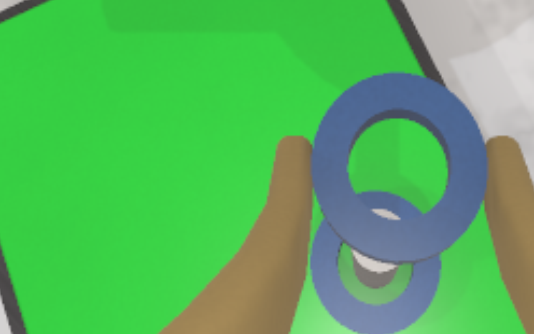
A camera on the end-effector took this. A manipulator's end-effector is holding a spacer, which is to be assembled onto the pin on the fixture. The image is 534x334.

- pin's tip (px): (379, 240)
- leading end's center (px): (397, 170)
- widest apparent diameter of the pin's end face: 63 px
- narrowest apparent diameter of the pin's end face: 57 px
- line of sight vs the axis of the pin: 4.2°
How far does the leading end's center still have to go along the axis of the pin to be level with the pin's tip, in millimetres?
Hard to tell from nearly end-on: roughly 5 to 21 mm. A look from the side would help.
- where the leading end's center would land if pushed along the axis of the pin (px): (395, 179)
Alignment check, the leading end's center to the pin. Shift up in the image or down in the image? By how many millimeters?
down, 7.1 mm
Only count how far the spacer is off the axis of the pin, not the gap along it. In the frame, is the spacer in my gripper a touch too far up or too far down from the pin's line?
up
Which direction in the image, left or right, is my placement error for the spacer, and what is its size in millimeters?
Right, 2.3 mm
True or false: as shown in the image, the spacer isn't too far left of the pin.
True
